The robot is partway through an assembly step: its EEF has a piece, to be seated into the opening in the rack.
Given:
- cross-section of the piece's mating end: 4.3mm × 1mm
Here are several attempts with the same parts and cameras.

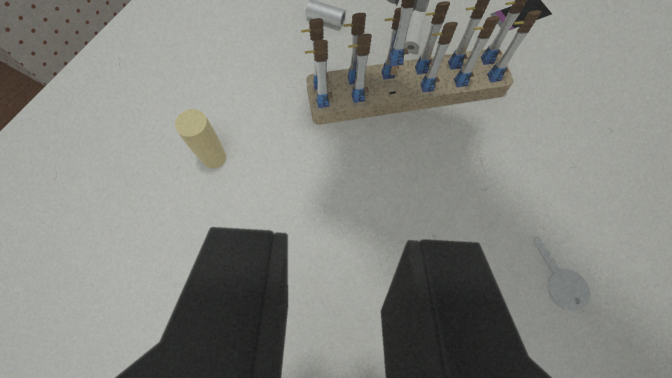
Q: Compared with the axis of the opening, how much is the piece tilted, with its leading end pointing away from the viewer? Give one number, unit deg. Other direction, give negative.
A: 0
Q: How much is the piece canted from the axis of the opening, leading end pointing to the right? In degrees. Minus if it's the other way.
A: 0
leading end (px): (393, 74)

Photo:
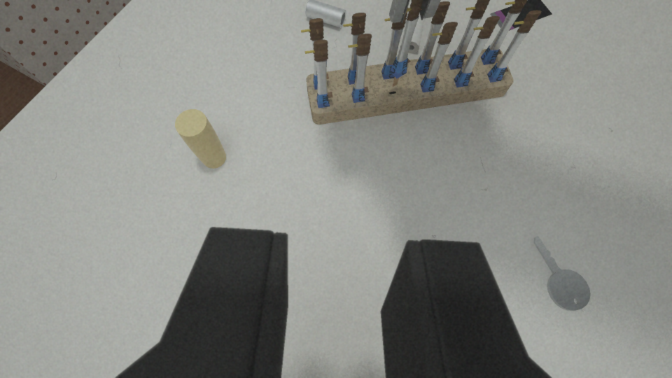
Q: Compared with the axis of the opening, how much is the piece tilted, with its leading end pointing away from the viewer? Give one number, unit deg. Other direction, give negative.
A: -1
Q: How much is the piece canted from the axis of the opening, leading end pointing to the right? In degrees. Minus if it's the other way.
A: -1
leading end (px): (394, 85)

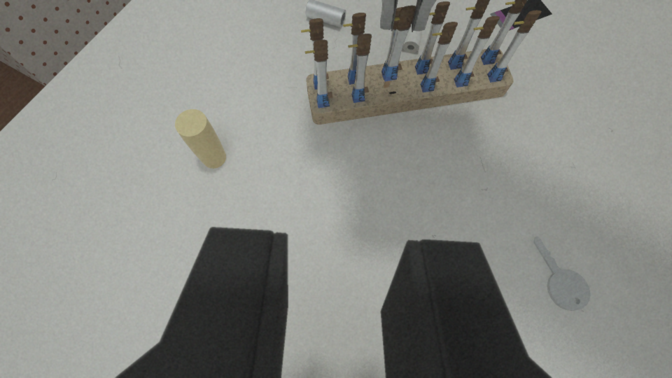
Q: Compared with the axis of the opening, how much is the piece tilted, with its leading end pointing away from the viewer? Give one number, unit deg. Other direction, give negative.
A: 4
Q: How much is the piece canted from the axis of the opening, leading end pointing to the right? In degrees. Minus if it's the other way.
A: -2
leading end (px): (386, 87)

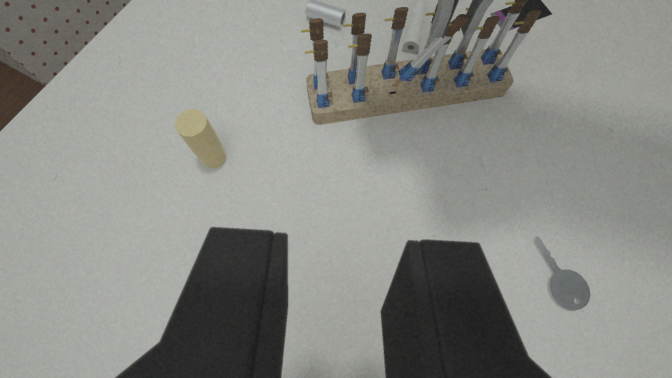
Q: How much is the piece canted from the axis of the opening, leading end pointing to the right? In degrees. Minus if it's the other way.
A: -21
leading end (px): (394, 86)

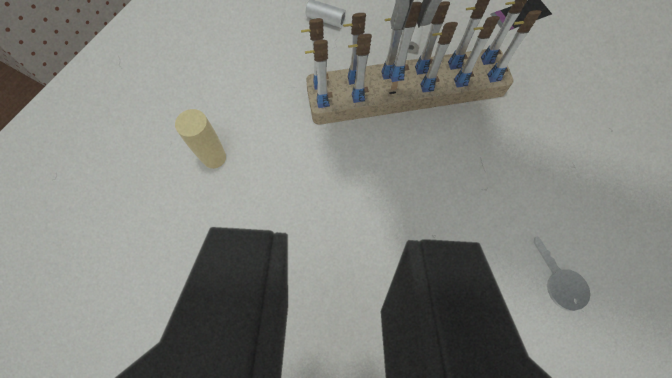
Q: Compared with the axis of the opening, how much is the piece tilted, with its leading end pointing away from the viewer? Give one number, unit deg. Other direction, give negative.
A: 0
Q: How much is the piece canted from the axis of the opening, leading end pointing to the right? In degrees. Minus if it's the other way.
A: 0
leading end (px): (393, 88)

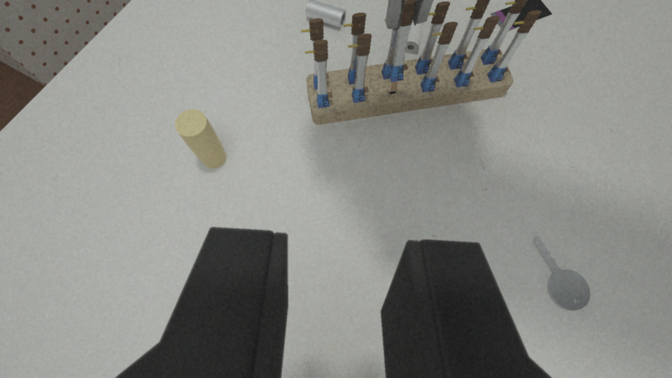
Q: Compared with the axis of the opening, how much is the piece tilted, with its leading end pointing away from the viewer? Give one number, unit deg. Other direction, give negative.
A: 0
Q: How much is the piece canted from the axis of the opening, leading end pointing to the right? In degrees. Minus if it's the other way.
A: 3
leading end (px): (393, 89)

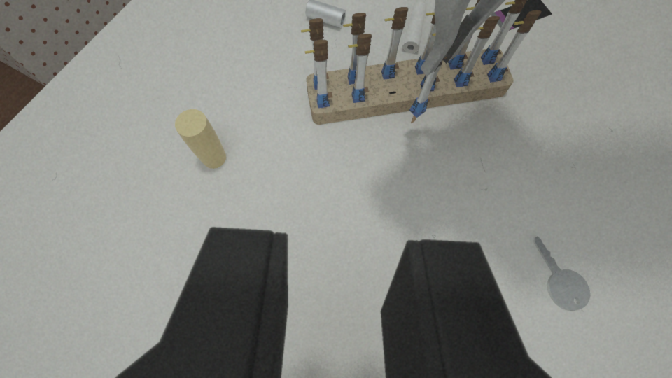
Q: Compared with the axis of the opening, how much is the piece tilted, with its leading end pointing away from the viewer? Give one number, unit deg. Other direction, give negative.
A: 0
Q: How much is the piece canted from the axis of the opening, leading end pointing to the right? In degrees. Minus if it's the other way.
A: -1
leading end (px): (413, 121)

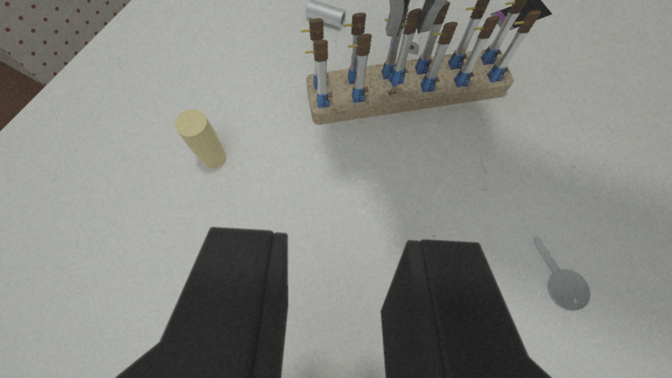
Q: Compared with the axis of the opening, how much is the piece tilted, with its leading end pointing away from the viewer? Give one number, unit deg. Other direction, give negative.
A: 0
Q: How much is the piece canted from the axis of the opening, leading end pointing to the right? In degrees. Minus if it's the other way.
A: -1
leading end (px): (392, 92)
